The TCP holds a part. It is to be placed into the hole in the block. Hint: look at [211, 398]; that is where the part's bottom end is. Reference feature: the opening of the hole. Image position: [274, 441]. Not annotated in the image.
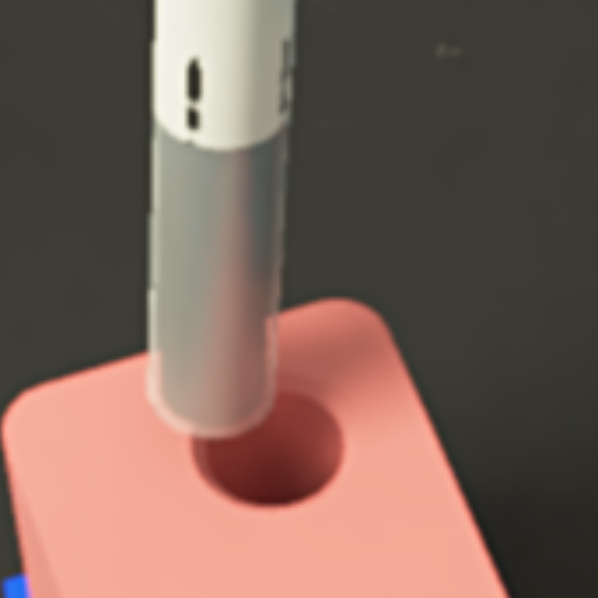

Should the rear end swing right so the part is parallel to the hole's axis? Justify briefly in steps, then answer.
Tip at [211, 398]
50 mm back along its center line: [222, 89]
If it were straight, that would be at [188, 151]
The difference has a component of 39.3 px right
At about 8.7 px/mm, that's 39.3 / 8.7 = 4.5 mm
Its rear end leans asin(4.5 / 50) = 5° that way, so its tip points left
=> No
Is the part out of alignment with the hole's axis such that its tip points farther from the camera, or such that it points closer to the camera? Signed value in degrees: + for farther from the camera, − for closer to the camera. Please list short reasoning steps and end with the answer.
If it were straight, the part would be seen about 35° from end-on
It's seen about 46° from end-on
Its rear end leans 46 - 35 = 11° farther from the camera, so its tip points closer to the camera
=> -11
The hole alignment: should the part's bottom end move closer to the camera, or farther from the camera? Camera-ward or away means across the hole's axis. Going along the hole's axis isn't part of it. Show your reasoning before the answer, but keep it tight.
Tip at [211, 398], hole at [274, 441]
Gap along the axis ≈ 4.1 mm
Pushed straight in, it lands at [213, 417]
Its miss has a component of 28.7 px farther from the camera
Scale that way ≈ 6.67 px/mm
Offset = 28.7 / 6.67 = 4.3 mm
=> Closer
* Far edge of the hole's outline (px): [269, 383]
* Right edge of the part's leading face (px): [267, 397]
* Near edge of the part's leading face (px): [215, 438]
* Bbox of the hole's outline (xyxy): [203, 383, 344, 500]
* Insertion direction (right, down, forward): [0.02, 0.55, 0.84]
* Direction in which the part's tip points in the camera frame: [-0.06, 0.70, 0.71]
